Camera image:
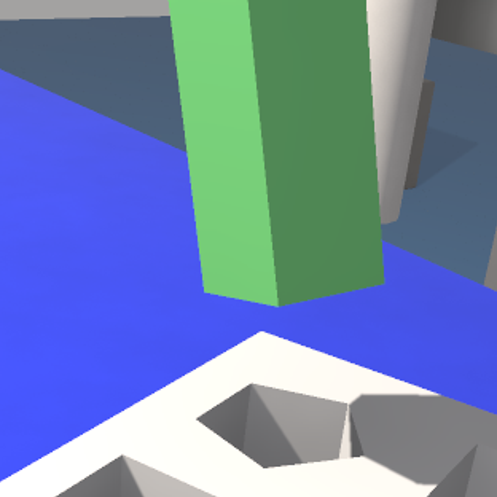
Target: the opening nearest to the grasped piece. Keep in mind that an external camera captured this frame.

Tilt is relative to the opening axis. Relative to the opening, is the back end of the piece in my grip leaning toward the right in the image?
No

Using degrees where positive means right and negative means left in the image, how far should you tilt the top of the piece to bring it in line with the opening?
13°

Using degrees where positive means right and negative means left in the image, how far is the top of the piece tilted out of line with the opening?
-13°

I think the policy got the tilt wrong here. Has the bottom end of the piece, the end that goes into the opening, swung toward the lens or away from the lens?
toward

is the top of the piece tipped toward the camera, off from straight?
no

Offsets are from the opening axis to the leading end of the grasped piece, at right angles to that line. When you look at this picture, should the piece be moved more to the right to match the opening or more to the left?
right

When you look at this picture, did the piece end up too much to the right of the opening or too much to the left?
left

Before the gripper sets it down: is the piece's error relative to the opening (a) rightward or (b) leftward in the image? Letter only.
b
